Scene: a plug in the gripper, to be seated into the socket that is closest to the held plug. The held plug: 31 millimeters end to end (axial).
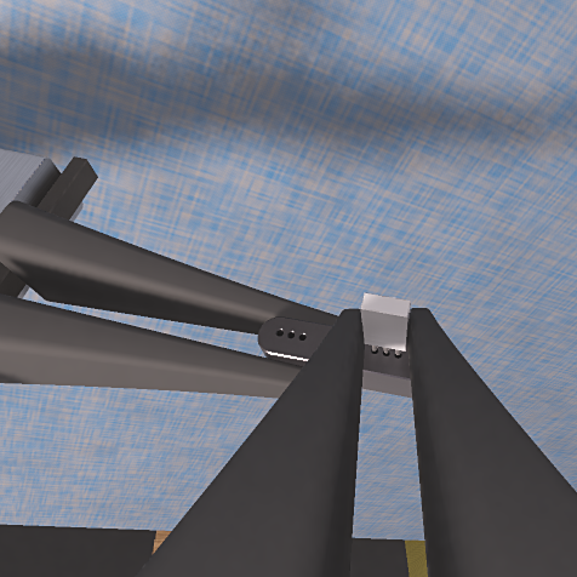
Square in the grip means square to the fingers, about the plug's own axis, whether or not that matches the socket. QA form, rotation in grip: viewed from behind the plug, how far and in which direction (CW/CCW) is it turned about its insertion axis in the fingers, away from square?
12° CW
